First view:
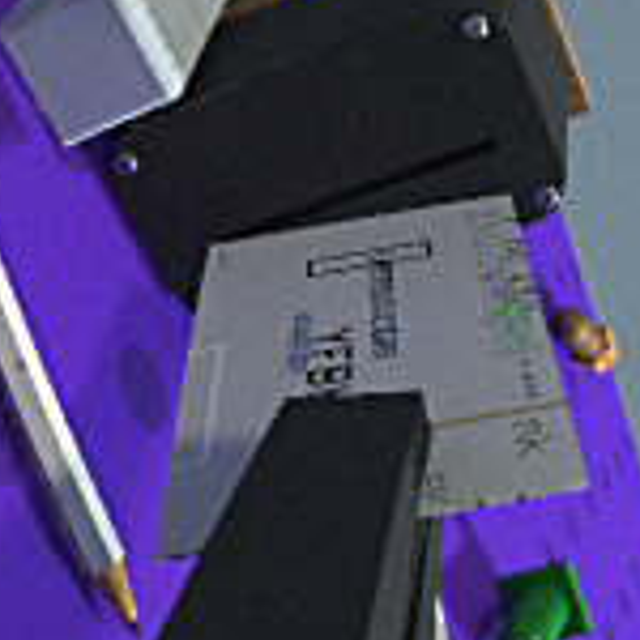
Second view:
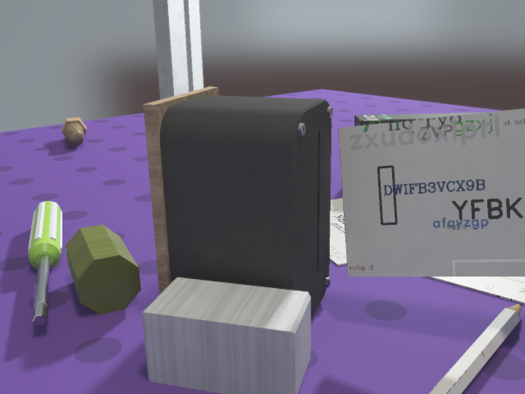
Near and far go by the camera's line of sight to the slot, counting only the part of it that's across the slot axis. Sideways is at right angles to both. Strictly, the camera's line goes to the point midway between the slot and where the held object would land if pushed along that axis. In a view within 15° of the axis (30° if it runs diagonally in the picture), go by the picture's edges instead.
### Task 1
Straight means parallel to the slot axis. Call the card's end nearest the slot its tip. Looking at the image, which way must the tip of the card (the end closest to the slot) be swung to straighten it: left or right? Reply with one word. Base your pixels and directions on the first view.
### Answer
right
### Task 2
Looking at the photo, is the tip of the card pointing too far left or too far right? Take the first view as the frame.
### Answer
It's pointing too far left.
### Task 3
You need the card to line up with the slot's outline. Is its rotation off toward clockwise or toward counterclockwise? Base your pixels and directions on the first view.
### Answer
It's off toward clockwise.
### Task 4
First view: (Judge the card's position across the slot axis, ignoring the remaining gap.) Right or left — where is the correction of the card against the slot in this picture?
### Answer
Left
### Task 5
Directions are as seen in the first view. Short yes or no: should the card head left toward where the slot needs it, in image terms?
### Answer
Yes
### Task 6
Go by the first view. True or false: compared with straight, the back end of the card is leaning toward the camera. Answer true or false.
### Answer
true
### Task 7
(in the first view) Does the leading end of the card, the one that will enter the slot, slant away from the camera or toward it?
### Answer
away
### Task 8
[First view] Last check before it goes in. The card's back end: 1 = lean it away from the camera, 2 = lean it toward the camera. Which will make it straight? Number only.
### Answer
1
